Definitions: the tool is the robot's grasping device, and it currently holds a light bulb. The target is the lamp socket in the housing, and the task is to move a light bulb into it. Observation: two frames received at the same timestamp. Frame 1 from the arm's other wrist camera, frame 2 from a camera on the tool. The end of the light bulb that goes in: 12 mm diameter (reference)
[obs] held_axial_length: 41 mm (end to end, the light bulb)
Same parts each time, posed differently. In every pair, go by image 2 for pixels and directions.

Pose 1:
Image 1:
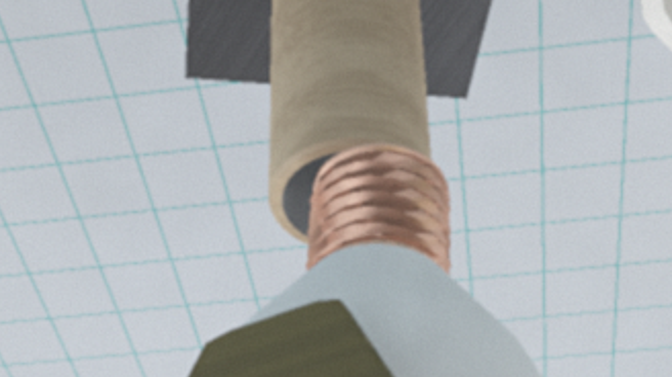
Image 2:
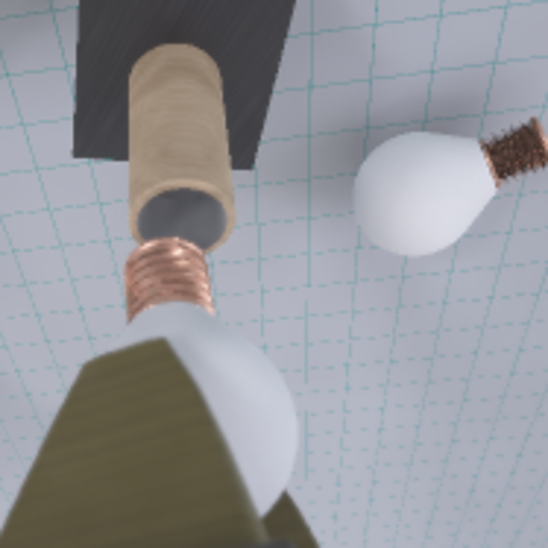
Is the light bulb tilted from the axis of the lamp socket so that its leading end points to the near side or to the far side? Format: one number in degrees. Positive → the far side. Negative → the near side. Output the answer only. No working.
-2
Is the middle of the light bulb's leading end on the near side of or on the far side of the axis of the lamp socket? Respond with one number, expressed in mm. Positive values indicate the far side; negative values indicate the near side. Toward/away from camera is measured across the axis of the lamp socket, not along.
4.8
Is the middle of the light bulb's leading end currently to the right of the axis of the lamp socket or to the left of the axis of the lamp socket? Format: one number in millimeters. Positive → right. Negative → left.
-2.6
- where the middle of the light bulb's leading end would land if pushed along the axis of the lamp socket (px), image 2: x=164, y=248

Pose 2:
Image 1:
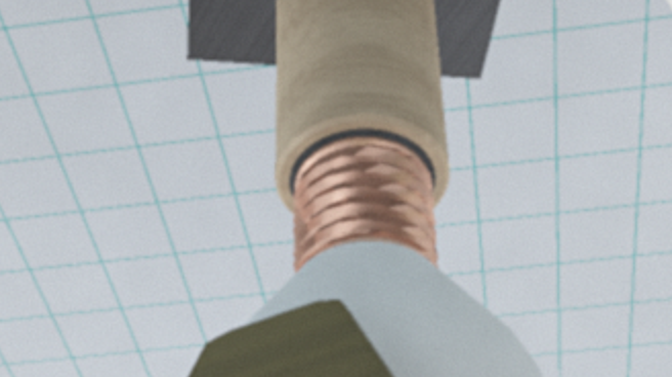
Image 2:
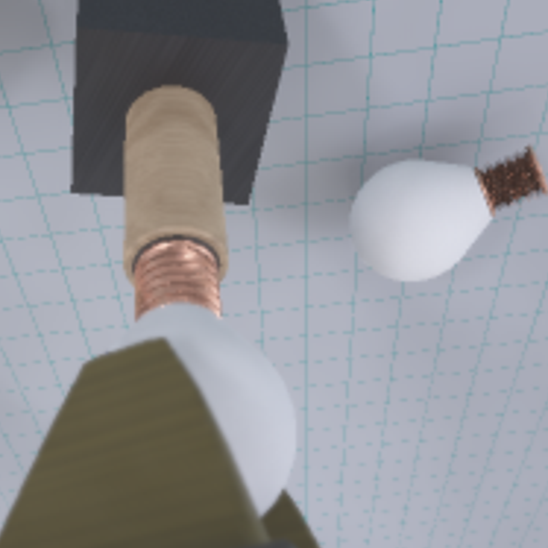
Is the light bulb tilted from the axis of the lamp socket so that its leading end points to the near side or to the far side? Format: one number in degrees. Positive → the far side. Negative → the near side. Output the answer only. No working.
0
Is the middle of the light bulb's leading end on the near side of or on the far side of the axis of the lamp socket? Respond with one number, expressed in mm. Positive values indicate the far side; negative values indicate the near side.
0.0
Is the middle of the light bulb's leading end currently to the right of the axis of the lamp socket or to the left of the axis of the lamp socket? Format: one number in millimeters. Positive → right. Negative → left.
0.0
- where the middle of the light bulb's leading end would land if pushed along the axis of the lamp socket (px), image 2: x=176, y=267

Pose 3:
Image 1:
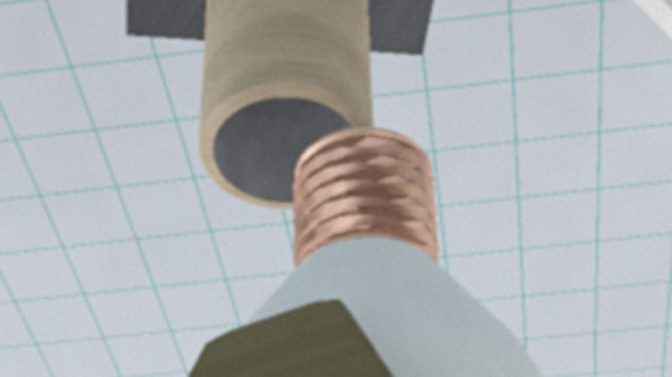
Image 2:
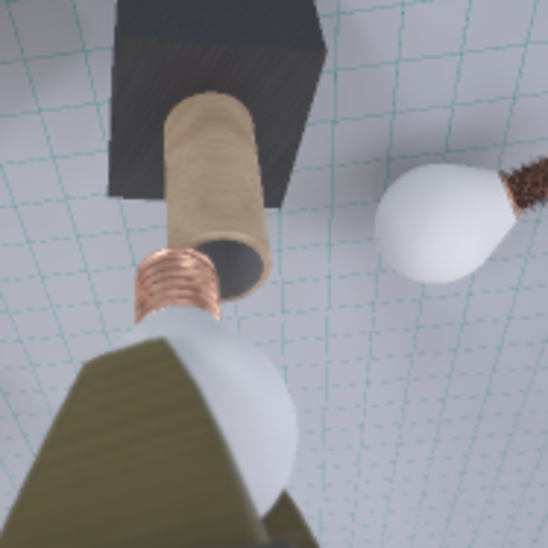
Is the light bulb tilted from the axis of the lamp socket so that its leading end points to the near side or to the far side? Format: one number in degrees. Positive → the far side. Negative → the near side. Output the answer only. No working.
3
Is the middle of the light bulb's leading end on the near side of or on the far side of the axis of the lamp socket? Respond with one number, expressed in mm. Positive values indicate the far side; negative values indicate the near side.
-1.3
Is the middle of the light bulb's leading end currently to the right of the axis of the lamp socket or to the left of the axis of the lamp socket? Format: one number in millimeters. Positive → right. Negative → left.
-6.4
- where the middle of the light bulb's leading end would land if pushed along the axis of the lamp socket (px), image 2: x=175, y=267
